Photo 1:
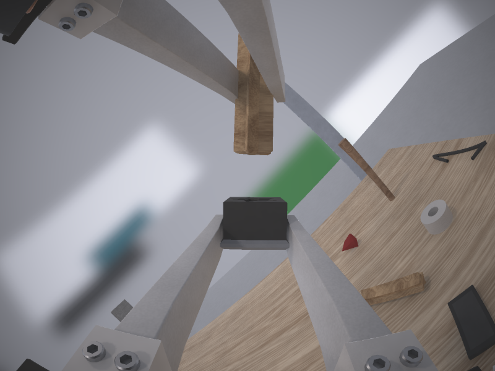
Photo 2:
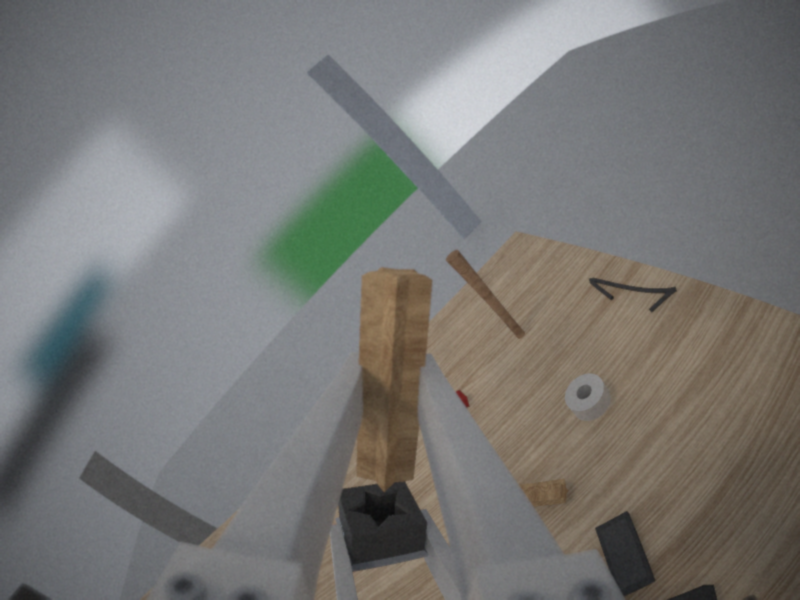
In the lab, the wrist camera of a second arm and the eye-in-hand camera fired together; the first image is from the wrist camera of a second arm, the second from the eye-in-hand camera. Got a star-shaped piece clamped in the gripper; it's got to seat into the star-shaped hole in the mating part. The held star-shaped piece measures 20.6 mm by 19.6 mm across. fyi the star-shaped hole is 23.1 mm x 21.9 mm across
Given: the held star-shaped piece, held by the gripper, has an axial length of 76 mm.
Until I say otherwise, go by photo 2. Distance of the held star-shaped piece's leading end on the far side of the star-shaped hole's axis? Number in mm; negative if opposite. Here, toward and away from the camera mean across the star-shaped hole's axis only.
-8

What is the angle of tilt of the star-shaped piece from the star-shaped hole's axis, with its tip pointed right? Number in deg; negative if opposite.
-1

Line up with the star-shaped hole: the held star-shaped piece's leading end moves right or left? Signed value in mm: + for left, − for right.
2

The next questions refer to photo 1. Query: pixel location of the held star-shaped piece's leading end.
x=254, y=154

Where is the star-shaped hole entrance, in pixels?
x=255, y=199

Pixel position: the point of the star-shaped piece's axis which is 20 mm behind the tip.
x=255, y=115

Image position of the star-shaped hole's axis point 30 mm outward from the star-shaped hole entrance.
x=255, y=144

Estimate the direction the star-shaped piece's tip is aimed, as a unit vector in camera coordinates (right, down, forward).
[-0.03, 1.00, 0.05]

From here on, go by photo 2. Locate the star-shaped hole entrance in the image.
x=380, y=505

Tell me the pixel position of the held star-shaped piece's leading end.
x=385, y=475

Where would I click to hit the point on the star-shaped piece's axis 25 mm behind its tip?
x=388, y=419

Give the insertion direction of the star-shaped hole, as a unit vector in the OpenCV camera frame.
[-0.04, 0.97, 0.23]

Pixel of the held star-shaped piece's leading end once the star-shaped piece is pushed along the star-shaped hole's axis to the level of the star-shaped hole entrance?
x=384, y=518

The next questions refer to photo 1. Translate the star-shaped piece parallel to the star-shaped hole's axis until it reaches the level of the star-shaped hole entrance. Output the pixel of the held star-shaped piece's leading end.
x=254, y=200

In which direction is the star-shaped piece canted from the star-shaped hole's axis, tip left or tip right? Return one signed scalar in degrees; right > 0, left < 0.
-1

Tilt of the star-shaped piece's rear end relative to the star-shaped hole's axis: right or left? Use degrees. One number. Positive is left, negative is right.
-1
